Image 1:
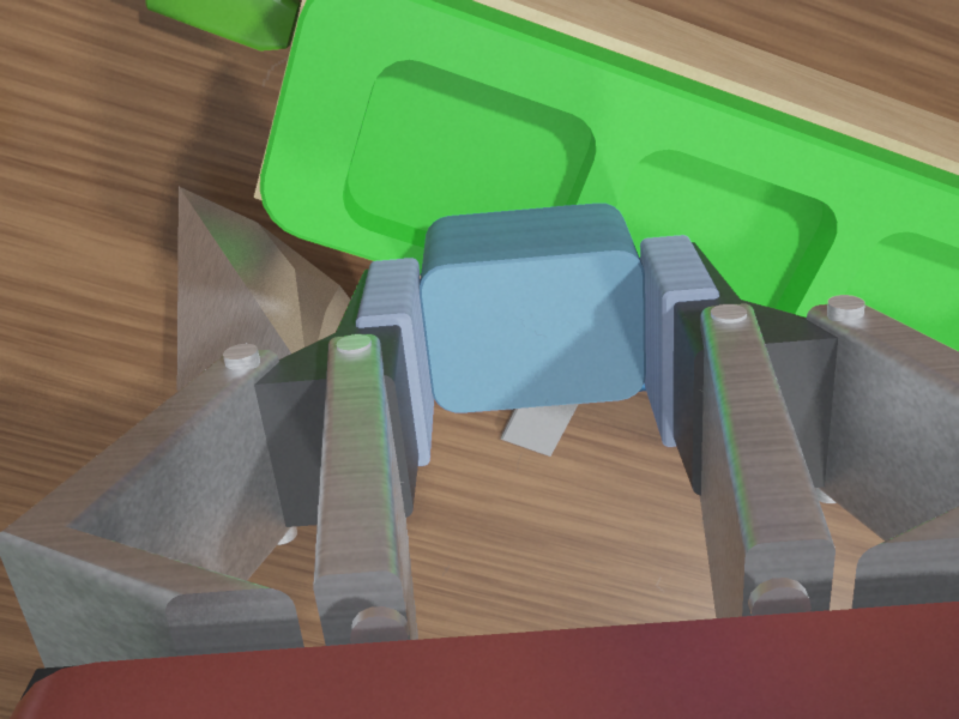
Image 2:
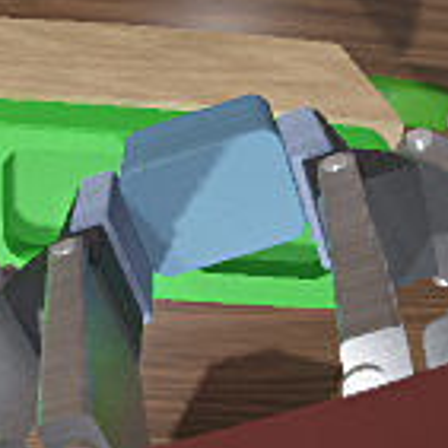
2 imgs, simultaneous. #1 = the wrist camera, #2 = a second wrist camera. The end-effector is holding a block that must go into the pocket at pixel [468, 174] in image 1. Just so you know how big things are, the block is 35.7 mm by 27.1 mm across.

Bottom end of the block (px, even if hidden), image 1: [528, 278]
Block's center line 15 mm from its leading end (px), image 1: [532, 313]
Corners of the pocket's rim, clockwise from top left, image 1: [383, 48], [608, 126], [543, 285], [334, 219]
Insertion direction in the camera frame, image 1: [-0.01, -0.47, 0.89]
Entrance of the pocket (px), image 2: [268, 223]
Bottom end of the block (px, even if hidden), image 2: [208, 162]
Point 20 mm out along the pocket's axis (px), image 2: [279, 264]
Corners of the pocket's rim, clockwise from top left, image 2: [195, 159], [356, 173], [334, 280], [183, 271]
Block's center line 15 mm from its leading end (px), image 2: [212, 189]
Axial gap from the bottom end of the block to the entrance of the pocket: 0 mm
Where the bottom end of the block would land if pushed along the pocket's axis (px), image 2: [208, 162]
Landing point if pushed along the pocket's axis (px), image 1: [528, 278]

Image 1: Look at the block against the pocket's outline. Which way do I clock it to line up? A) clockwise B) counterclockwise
A

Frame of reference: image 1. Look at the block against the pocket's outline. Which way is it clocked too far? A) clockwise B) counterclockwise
B

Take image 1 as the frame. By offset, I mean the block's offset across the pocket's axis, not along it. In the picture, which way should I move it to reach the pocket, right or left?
left

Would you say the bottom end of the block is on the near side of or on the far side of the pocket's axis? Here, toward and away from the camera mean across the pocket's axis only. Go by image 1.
Far side

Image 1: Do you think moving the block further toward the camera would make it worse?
No

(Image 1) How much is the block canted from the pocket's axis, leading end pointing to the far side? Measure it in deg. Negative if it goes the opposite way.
0

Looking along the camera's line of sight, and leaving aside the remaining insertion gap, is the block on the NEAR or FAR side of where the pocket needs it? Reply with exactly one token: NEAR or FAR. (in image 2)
NEAR

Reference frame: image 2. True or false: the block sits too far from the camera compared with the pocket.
False
